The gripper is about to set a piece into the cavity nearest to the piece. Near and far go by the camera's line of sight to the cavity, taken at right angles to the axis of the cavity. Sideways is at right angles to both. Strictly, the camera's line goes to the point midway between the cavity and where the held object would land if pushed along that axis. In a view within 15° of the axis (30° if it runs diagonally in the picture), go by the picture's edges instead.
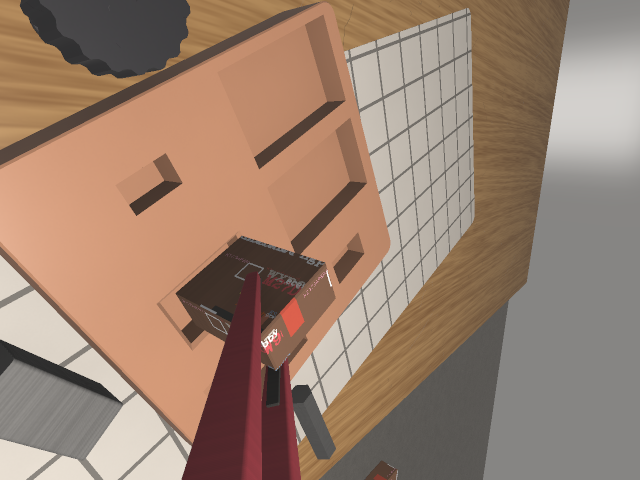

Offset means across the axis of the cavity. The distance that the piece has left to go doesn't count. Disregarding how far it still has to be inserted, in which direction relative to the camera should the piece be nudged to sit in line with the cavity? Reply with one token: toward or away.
away
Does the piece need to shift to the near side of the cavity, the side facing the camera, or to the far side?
far
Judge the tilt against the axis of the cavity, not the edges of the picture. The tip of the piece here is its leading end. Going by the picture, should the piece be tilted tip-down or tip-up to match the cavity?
tip-down
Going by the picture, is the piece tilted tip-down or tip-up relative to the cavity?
tip-up
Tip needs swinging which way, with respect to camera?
Away from the camera.
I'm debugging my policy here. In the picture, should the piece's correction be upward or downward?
Downward
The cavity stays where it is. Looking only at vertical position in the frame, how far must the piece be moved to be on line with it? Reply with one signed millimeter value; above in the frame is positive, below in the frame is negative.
-4.8 mm
